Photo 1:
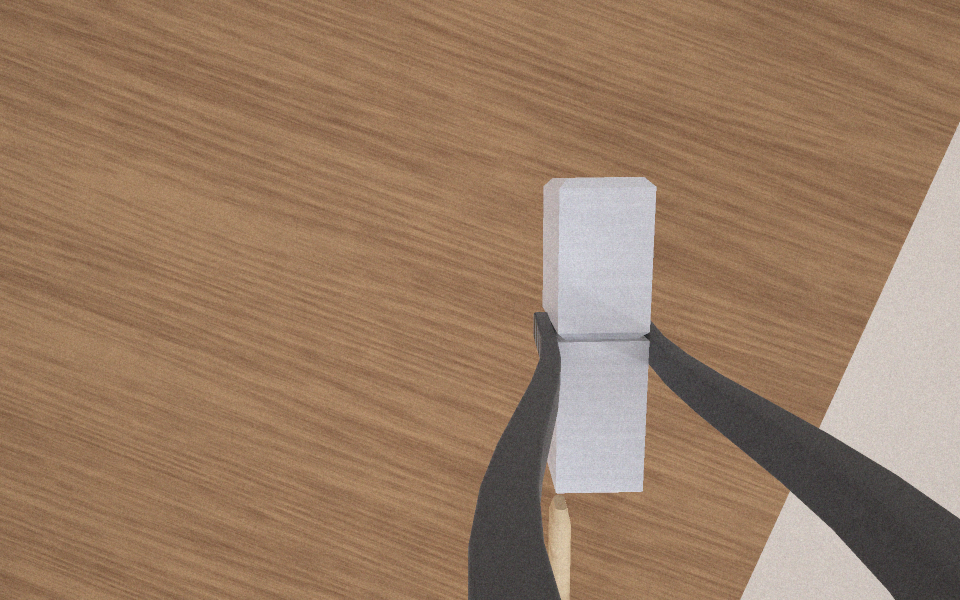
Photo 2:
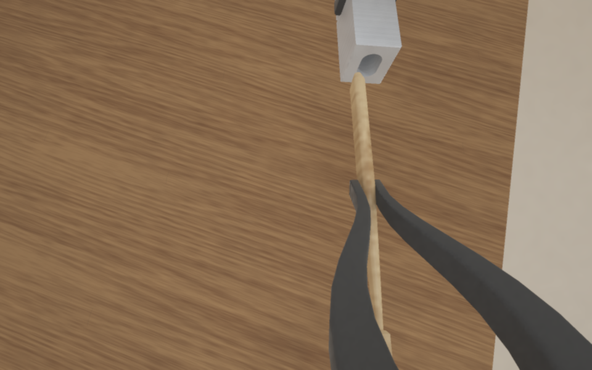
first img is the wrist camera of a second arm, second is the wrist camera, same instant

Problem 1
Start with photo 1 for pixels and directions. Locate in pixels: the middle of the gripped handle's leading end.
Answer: (559, 502)

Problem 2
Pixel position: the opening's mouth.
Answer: (587, 465)

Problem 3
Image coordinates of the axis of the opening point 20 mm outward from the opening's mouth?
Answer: (585, 536)

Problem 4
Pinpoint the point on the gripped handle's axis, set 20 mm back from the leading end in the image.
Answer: (558, 573)

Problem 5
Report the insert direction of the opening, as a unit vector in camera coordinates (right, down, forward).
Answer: [-0.02, -0.98, -0.20]

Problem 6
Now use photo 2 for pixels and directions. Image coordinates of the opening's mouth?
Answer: (369, 65)

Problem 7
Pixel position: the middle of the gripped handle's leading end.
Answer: (356, 77)

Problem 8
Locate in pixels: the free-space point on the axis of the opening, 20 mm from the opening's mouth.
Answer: (373, 104)

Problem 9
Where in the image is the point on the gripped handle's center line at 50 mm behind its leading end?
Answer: (366, 185)

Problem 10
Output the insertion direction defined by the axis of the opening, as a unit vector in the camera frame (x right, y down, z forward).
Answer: [-0.01, -0.94, 0.34]

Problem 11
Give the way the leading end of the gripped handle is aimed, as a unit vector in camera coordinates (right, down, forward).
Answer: [-0.01, -0.94, 0.34]

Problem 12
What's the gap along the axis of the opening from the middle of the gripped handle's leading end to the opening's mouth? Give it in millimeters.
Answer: 8.5 mm

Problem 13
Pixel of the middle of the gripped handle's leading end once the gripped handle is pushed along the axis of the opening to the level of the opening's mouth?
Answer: (355, 60)

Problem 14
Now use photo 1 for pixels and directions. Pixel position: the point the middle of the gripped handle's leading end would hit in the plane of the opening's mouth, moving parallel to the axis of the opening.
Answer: (560, 471)

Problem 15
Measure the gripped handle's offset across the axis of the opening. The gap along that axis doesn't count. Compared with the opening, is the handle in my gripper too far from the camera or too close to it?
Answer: It's too close to the camera.

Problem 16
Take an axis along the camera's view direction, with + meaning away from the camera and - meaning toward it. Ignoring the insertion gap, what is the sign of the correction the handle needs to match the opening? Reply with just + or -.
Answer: +

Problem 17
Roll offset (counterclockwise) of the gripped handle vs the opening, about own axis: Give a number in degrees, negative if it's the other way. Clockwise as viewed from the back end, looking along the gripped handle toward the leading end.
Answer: 3

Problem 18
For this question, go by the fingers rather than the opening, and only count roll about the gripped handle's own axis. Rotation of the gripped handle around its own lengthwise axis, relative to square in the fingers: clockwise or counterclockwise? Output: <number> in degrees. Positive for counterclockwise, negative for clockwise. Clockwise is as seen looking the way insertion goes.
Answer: -4
